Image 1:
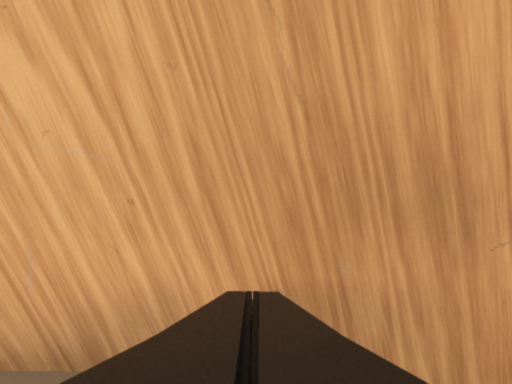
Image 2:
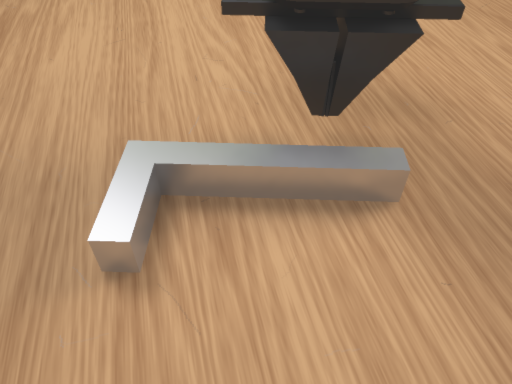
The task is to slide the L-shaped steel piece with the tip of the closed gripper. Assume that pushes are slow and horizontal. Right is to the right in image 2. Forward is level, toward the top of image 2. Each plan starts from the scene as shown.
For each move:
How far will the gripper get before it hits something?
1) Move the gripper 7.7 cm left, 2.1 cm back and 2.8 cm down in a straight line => About 4.6 cm
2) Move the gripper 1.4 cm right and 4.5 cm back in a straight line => About 3.0 cm
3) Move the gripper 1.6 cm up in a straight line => All the way
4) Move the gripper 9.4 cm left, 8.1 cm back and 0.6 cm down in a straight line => About 4.0 cm
